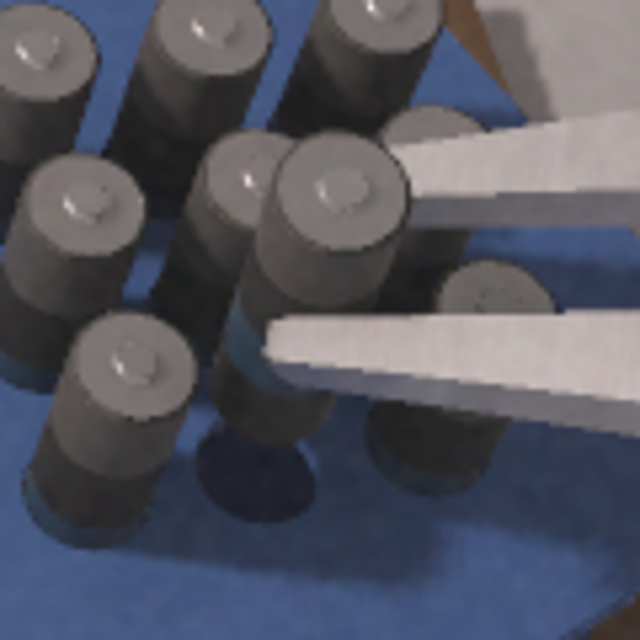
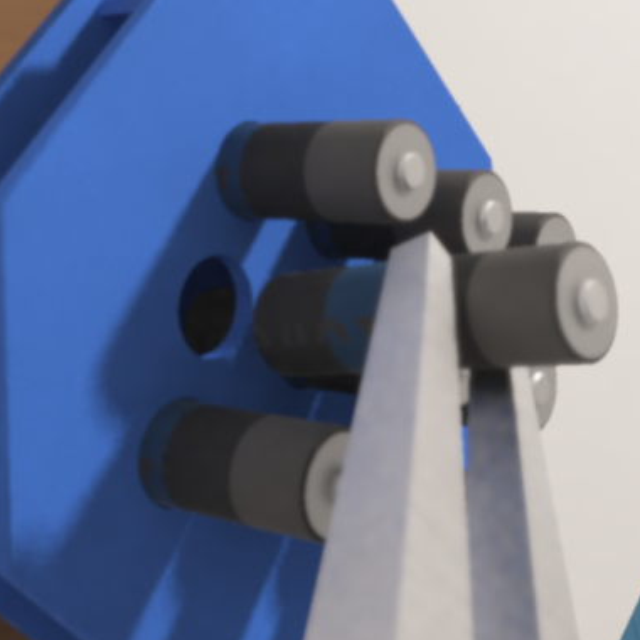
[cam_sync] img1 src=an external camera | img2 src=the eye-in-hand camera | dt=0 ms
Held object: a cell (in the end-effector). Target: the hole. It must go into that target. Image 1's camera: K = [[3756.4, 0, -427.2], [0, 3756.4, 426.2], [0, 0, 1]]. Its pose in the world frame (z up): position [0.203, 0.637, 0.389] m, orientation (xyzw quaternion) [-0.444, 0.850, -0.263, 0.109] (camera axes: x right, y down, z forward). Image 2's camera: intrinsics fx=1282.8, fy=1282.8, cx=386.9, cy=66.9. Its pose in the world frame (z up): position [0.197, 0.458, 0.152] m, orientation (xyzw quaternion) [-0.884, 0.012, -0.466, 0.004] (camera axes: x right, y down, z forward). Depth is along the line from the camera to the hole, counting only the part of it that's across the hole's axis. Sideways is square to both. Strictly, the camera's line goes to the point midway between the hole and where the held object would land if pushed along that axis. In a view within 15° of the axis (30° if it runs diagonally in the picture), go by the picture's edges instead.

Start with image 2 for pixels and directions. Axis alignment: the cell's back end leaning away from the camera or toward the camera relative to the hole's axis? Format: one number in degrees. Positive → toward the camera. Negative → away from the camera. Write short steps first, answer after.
If it were straight, the cell would be seen about 48° from end-on
It's seen about 45° from end-on
Its back end leans 48 - 45 = 3° toward the camera, so its tip points away from the camera
Answer: 3

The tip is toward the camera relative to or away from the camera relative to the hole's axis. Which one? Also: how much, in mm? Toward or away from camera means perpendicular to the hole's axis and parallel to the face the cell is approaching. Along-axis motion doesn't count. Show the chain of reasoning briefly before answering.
Image 2: tip at (287, 324), hole at (216, 306)
Image 1: tip at (272, 388), hole at (258, 466)
Let g be the gap along the axis, d the offset away from image 2's camera, and s the offset downward in image 2
s ≈ 1.5 mm
In image 2 it looks 10.3 mm out along the axis: 0.7 g + 0.71 d = 10.3
In image 1 it looks -2.3 mm across the axis (right is positive): -0.75 d + 0.67 s = -2.3
Solving: g = 10.2 mm, d = 4.4 mm
Answer: 4.4 mm away

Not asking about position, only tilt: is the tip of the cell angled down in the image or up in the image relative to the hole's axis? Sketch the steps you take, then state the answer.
Tip at (287, 324)
50 mm back along its center line: (588, 302)
If it were straight, that would be at (601, 357)
The difference has a component of 53.3 px up in the image
At about 8.68 px/mm, that's 53.3 / 8.68 = 6.1 mm
Its back end leans asin(6.1 / 50) = 7° that way, so its tip points down in the image
Answer: down

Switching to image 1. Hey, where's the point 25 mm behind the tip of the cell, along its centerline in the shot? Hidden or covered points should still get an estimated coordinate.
(305, 295)

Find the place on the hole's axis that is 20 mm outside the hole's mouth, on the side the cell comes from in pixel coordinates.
(298, 381)

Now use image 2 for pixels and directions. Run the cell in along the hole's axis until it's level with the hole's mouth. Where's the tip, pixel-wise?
(236, 318)

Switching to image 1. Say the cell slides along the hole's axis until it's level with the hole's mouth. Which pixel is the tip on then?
(252, 431)

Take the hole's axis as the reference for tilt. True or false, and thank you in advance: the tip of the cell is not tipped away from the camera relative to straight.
False

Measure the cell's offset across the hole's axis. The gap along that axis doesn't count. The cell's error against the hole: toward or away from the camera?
Away
